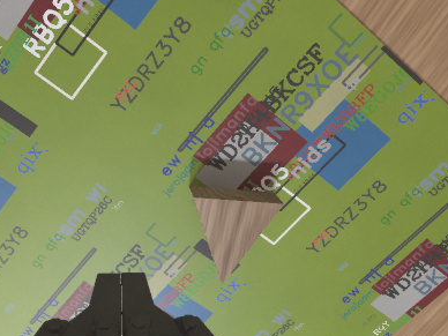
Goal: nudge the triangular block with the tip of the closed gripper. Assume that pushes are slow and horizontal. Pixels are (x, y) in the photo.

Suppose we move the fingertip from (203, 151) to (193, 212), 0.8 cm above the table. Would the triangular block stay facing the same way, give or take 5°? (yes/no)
no
